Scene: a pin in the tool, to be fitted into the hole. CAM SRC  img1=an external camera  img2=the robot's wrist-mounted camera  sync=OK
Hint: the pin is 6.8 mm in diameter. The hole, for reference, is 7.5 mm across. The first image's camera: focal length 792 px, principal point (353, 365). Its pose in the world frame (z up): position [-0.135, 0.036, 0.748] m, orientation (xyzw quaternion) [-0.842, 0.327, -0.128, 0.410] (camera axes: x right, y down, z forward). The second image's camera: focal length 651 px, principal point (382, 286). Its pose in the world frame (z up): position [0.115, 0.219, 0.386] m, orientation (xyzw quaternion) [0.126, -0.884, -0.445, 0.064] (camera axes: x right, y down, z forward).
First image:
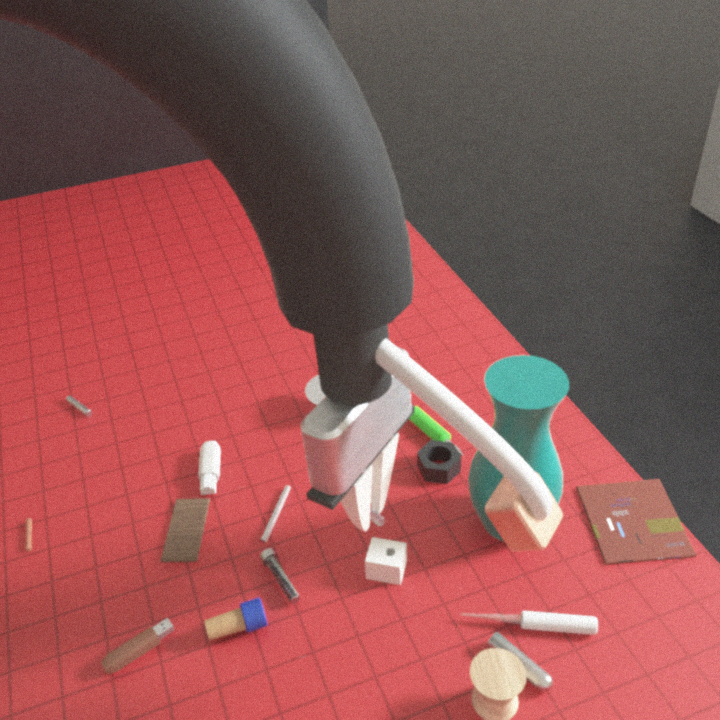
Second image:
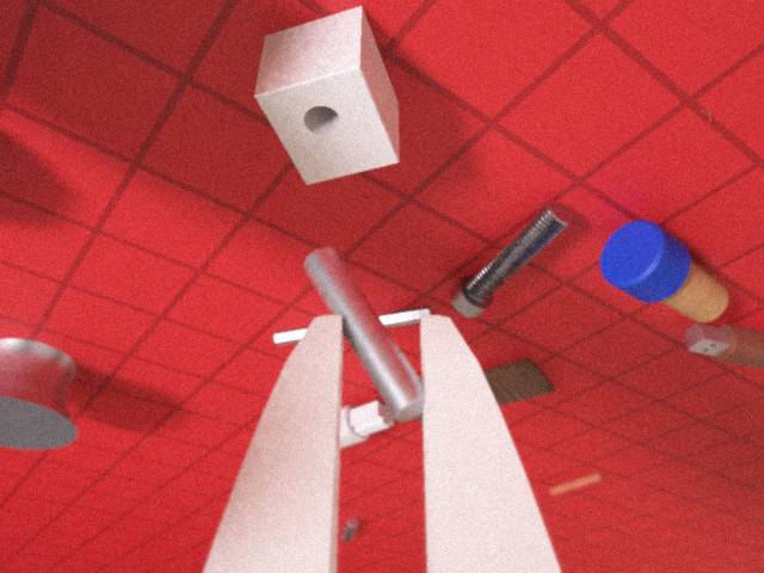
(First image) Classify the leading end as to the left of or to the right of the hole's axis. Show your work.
Leading end at (380, 521), hole at (390, 552)
Gap along the axis ≈ 30.6 mm
Pushed straight in, it lands at (381, 548)
Its miss has a component of 8.6 px left
Scale that way ≈ 1.38 px/mm
Offset = 8.6 / 1.38 = 6.2 mm
So: Left
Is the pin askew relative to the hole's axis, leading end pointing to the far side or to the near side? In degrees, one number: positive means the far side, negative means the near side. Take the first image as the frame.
+24
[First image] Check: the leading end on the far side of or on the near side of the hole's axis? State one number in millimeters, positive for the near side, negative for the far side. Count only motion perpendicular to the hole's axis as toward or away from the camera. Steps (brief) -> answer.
The first image: leading end at (380, 521), hole at (390, 552)
The second image: leading end at (319, 259), hole at (322, 121)
Let g be the gap along the axis, d the offset away from the first image's camera, and s the offset to the right in the first image
s ≈ -6.2 mm
In the first image it looks 21.2 mm out along the axis: 0.61 g + 0.79 d + 0.01 s = 21.2
In the second image it looks 1.6 mm across the axis (right is positive): -0.76 d - 0.65 s = 1.6
Solving: g = 30.7 mm, d = 3.2 mm
So: -3.2
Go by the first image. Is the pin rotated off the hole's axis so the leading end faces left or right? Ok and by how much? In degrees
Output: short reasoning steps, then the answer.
Leading end at (380, 521)
20 mm back along its center line: (371, 514)
If it were straight, that would be at (379, 502)
The difference has a component of 8.4 px left
At about 1.46 px/mm, that's 8.4 / 1.46 = 5.8 mm
Its rear end leans asin(5.8 / 20) = 17° that way, so its leading end points right
So: 17° right
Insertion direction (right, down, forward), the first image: [0.05, 0.77, 0.63]
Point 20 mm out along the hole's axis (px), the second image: (316, 191)
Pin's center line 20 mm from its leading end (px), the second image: (371, 341)
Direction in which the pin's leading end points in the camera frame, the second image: [-0.49, -0.72, 0.50]
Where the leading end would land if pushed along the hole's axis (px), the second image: (327, 147)
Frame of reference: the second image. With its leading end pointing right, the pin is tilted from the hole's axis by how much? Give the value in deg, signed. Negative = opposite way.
-29
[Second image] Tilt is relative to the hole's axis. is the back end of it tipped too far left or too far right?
right
